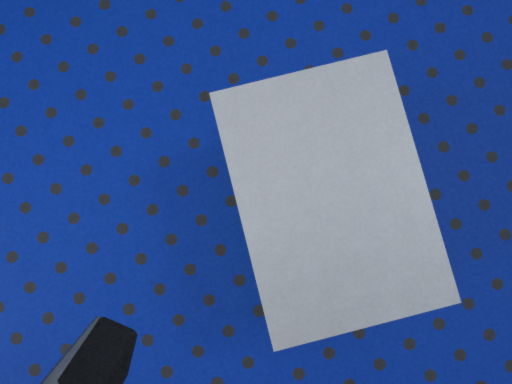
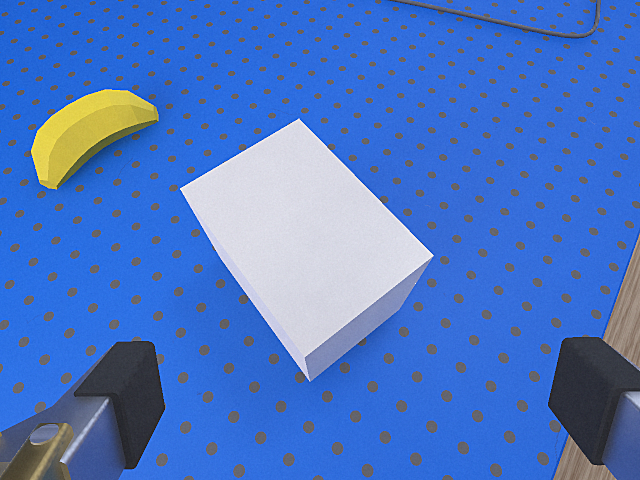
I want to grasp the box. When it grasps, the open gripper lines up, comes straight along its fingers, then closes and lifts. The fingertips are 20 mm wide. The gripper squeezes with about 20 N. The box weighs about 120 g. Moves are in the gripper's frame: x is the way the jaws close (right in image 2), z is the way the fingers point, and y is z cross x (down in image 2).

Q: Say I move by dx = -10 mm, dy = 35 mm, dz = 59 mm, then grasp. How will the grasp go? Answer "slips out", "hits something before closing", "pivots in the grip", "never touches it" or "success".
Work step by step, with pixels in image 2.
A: Open fingertips: [197, 356] and [441, 354]
Their height above the table: 46 mm
Way in: clear.
The fingers overlap it by 17 mm from their tips.
They meet a corner or a slope.
That's too steep for friction to hold.
Answer: slips out
